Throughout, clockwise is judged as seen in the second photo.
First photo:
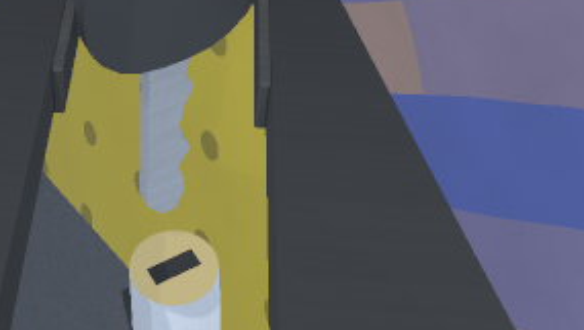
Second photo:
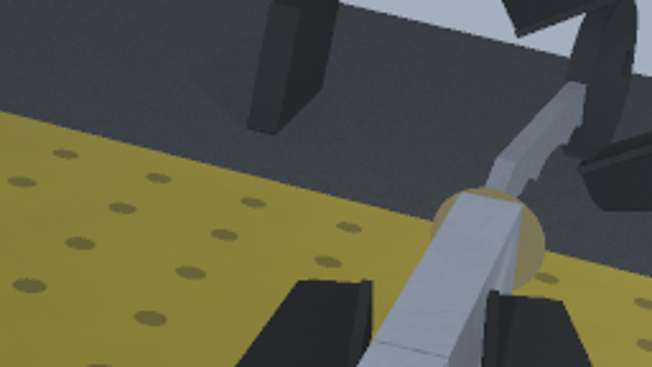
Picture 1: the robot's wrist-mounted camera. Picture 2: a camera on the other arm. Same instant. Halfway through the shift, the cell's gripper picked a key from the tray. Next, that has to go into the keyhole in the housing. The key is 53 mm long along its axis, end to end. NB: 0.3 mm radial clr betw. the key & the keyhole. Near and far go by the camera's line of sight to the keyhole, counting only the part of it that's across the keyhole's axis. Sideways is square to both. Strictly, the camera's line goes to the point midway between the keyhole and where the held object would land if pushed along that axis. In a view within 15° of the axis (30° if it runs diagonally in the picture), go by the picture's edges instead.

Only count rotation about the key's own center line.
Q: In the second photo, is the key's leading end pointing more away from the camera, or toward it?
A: toward
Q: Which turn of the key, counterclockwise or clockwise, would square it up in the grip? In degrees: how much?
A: 31.3° counterclockwise
